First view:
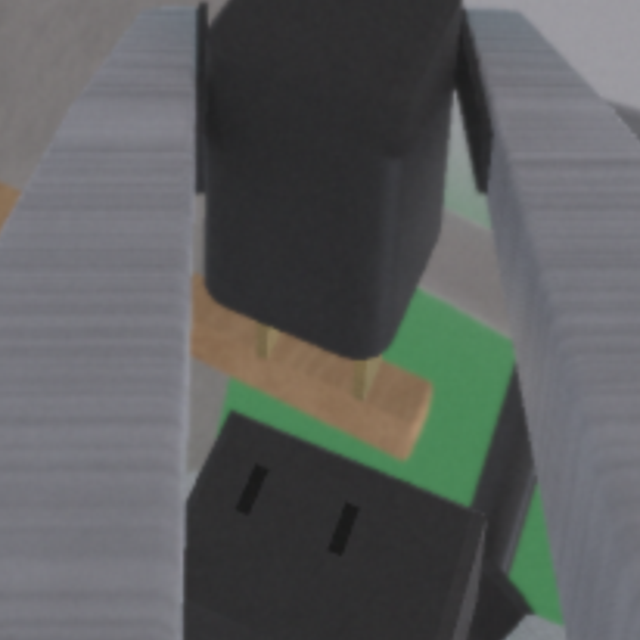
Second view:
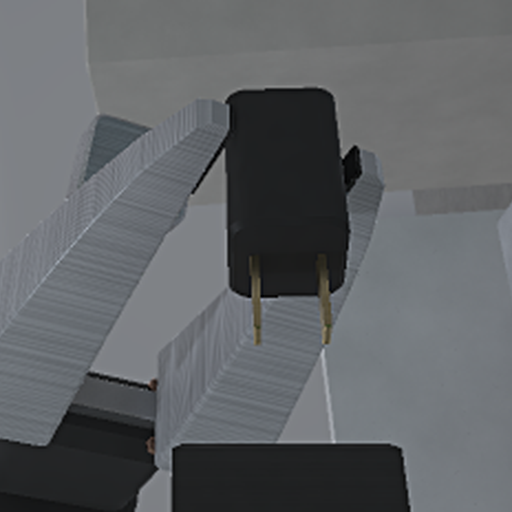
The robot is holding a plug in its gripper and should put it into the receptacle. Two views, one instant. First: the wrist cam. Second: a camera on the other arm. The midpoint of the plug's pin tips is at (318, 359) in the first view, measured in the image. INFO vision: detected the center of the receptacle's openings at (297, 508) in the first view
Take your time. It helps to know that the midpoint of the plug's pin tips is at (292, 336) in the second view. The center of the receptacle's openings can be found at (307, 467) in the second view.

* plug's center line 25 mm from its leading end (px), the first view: (327, 204)
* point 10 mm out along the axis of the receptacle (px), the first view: (300, 454)
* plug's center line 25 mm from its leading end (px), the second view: (285, 230)
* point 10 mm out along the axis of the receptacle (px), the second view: (303, 414)
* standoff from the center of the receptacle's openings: 25 mm
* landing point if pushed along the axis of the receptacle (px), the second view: (301, 462)
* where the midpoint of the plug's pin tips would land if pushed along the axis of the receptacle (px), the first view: (311, 499)
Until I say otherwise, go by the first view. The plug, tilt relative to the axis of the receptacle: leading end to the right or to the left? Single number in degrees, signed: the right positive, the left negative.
0.0
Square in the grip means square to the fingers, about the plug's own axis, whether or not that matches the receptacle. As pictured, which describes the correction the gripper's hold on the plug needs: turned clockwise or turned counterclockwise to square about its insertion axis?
It needs to be turned counterclockwise.
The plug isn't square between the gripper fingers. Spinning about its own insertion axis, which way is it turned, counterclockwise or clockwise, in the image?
clockwise
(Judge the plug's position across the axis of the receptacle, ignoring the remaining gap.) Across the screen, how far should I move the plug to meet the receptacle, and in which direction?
2 mm to the left
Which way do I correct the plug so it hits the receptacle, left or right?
left
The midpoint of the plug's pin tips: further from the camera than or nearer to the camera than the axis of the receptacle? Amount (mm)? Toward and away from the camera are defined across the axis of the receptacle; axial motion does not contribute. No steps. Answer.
1 mm further
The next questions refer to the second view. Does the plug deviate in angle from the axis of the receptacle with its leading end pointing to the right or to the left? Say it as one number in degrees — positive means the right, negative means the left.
0.0
